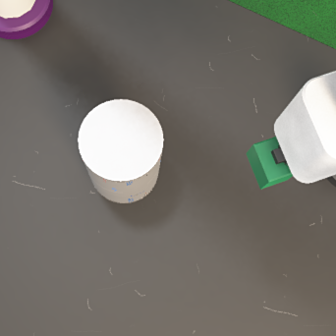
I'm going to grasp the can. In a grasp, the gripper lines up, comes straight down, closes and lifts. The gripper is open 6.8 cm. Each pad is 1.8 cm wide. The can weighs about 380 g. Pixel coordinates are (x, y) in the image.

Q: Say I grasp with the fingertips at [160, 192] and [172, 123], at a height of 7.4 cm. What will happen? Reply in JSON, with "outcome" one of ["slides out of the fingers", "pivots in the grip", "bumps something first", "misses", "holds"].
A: {"outcome": "slides out of the fingers"}
